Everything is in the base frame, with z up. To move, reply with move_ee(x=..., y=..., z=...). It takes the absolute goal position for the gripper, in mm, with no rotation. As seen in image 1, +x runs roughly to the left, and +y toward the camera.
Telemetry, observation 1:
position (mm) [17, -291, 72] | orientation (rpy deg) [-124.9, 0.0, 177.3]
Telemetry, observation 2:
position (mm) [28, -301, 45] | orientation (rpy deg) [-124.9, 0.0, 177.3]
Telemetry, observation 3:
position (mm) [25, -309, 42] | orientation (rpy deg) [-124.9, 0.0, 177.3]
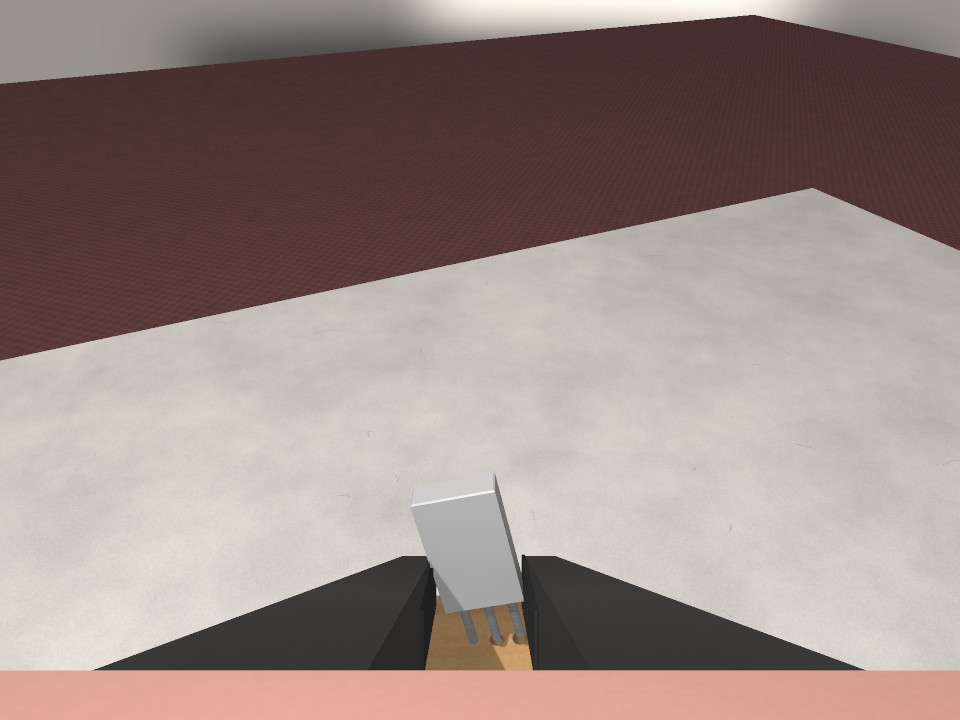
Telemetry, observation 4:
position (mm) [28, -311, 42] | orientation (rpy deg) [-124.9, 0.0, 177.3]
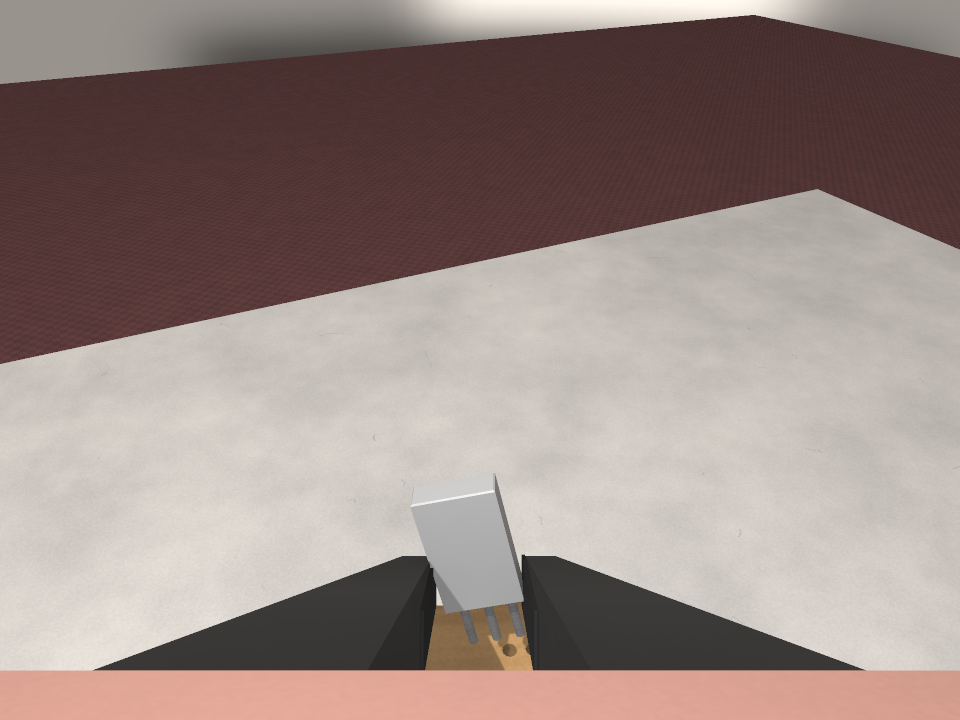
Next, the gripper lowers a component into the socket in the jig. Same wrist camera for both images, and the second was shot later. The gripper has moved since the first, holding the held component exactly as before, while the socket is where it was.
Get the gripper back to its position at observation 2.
move_ee(x=28, y=-301, z=45)
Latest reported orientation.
[-124.9, 0.0, 177.3]
